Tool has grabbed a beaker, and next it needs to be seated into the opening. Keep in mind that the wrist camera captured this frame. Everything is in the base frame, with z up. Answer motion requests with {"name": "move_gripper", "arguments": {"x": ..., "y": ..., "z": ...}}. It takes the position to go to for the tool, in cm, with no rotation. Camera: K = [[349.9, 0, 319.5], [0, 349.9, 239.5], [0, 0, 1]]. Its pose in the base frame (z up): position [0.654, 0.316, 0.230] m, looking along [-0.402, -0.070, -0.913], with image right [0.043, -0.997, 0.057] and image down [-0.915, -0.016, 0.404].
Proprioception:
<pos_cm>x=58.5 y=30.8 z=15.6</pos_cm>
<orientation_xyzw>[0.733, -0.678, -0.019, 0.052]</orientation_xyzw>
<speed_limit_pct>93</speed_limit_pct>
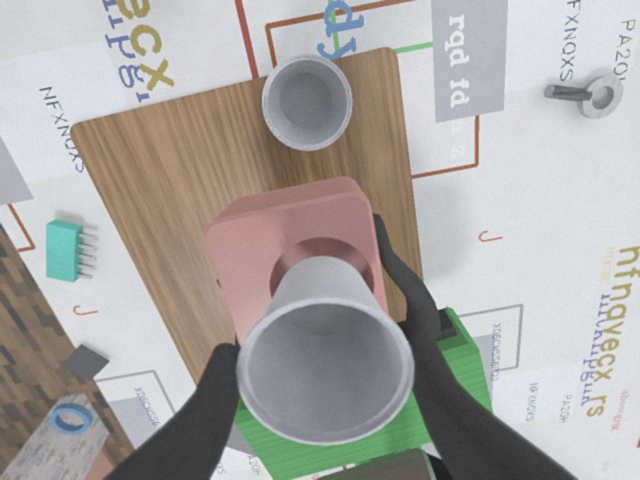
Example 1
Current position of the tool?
x=58.5 y=30.8 z=15.6

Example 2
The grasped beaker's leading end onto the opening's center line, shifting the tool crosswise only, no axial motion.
{"name": "move_gripper", "arguments": {"x": 58.5, "y": 30.8, "z": 15.6}}

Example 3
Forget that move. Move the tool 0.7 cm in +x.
{"name": "move_gripper", "arguments": {"x": 59.2, "y": 30.8, "z": 15.6}}
